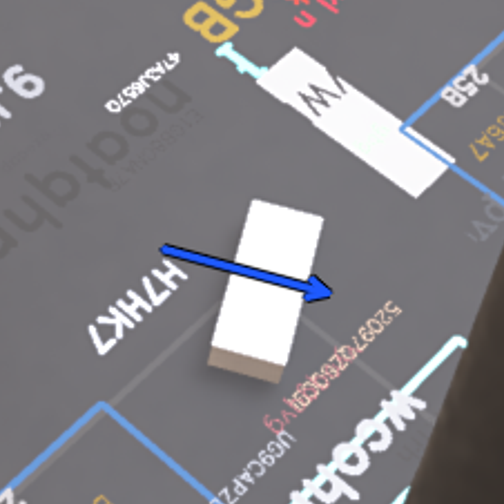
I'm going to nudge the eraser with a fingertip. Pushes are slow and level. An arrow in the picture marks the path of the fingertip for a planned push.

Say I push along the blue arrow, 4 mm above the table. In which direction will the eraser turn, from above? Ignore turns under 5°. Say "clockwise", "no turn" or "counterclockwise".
clockwise
